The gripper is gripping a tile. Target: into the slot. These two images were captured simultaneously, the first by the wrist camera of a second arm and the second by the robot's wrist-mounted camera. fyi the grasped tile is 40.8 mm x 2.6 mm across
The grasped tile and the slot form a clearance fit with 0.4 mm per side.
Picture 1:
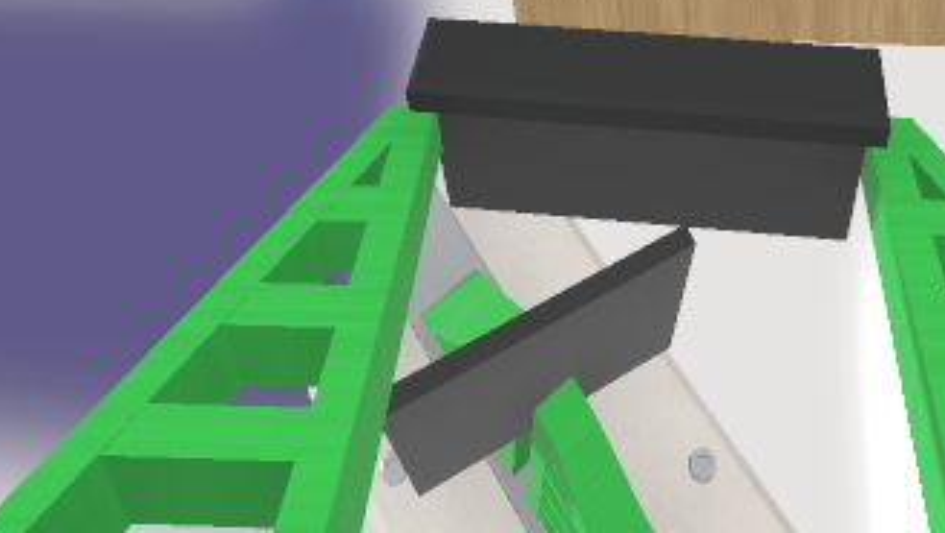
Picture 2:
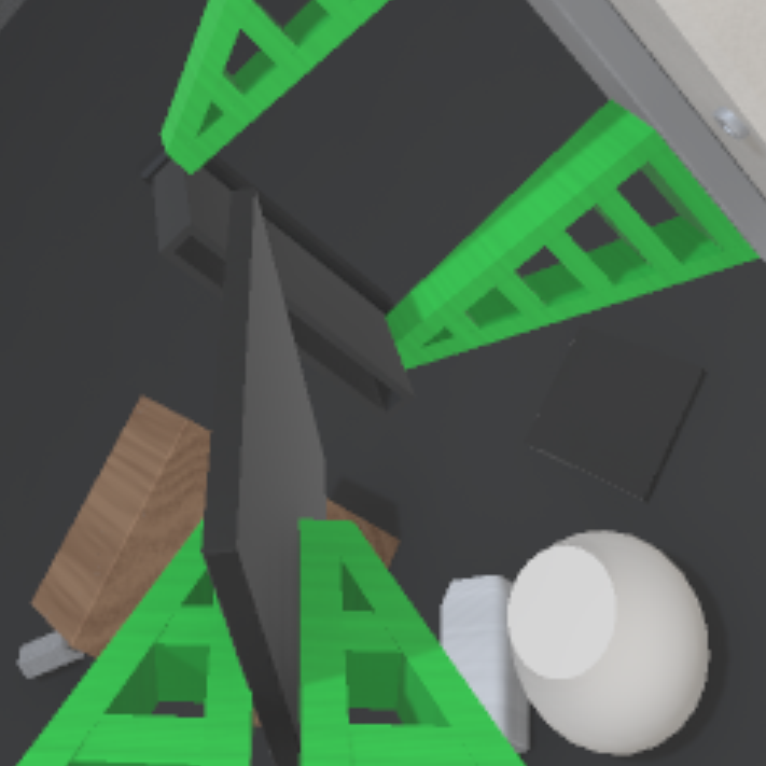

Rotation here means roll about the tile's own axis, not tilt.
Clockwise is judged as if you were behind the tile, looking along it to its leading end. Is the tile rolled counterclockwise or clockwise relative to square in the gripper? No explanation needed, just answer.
Counterclockwise
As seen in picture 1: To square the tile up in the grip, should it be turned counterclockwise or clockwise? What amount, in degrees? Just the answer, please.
Counterclockwise, 12°
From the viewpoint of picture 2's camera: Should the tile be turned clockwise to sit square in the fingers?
Yes
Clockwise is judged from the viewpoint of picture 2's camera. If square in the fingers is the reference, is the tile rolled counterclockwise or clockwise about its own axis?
Counterclockwise
